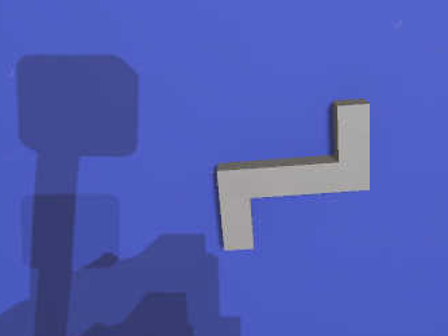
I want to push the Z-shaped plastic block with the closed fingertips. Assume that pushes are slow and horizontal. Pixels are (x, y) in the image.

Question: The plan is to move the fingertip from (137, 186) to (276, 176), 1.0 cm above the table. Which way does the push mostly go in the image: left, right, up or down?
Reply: right

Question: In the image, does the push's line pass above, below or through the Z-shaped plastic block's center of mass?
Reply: Through it

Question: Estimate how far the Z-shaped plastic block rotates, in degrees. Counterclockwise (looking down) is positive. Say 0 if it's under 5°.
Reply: 0
